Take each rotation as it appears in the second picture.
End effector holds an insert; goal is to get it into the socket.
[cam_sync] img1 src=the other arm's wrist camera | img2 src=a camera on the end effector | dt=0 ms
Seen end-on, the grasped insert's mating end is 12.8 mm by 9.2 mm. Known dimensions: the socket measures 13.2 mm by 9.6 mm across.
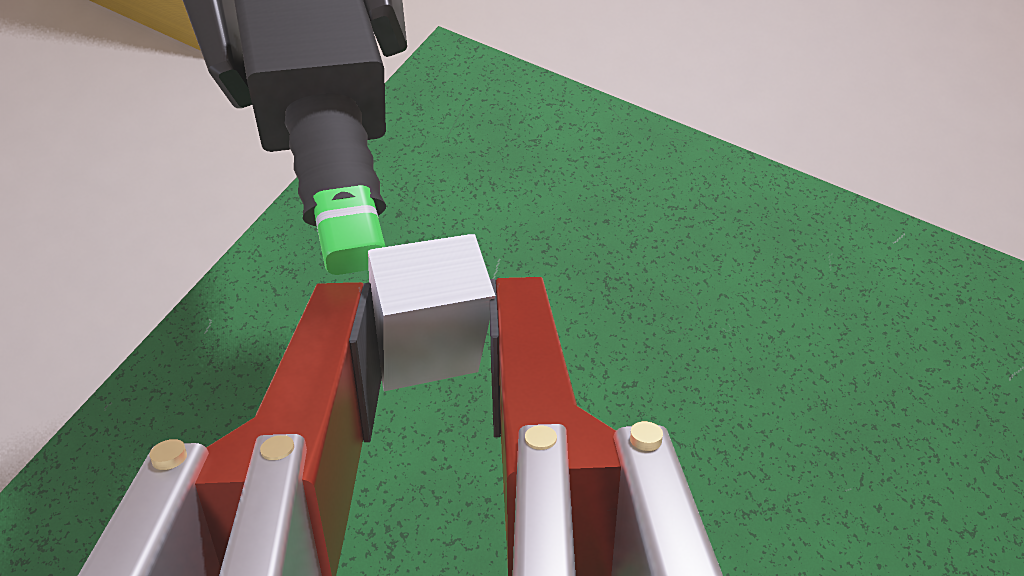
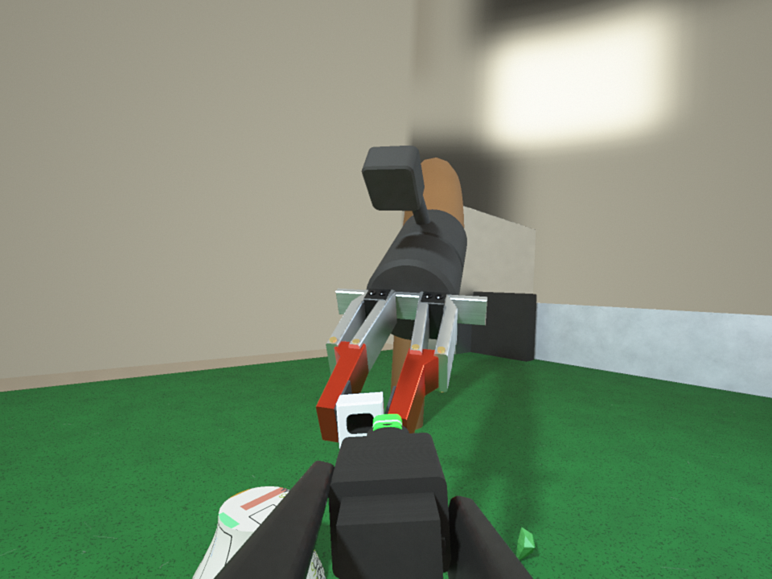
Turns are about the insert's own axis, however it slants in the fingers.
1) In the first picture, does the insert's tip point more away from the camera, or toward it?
toward
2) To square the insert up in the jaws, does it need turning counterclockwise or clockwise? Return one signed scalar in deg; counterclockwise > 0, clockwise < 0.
-17
